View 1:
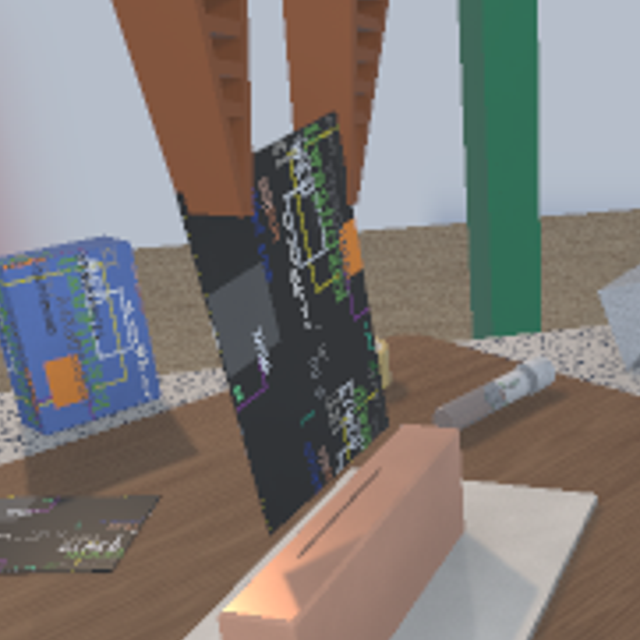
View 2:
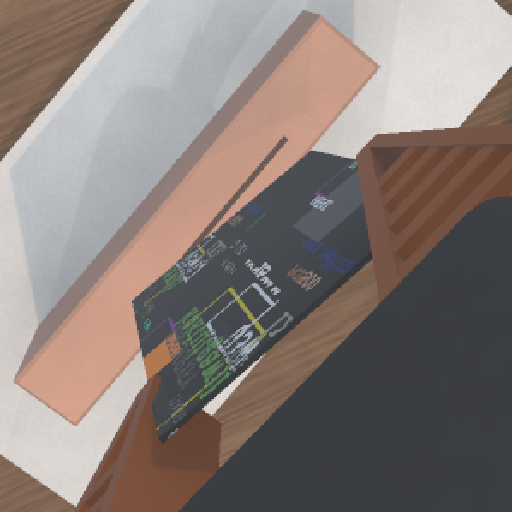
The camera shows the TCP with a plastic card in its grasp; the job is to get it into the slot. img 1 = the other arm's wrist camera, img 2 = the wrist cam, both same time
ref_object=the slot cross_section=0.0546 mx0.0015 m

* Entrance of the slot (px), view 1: (342, 509)
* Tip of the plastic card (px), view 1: (333, 477)
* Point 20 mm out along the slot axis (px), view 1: (334, 442)
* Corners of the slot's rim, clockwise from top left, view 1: (377, 469), (381, 470), (302, 556), (296, 555)
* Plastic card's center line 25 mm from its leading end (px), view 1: (315, 395)
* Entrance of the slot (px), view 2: (214, 222)
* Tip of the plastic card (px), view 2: (224, 225)
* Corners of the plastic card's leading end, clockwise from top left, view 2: (136, 296), (306, 153), (308, 156), (138, 299)
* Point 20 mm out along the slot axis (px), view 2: (216, 246)
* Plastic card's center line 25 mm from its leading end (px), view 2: (241, 241)
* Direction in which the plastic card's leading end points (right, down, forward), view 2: [-0.21, 0.00, 0.98]
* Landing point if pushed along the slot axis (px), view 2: (223, 212)
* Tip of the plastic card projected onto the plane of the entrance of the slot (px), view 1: (337, 514)
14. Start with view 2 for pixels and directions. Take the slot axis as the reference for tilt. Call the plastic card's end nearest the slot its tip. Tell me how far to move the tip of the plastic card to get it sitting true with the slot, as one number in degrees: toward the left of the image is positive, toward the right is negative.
-7°
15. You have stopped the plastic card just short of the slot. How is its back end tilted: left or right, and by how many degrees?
Right, 7°
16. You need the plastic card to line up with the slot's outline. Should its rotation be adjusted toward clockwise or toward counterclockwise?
It should be adjusted toward counterclockwise.
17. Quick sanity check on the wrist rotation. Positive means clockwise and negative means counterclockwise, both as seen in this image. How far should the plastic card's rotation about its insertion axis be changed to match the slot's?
-12°
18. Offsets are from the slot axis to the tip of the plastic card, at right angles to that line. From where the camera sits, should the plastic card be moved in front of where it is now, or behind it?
behind
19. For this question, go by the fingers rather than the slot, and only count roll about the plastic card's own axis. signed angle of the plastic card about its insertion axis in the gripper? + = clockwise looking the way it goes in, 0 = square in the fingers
+12°
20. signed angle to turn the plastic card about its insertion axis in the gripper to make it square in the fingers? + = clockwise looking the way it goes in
-12°
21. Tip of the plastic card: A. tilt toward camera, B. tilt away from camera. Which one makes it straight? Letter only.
A
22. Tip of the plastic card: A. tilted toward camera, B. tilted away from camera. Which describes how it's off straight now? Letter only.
B
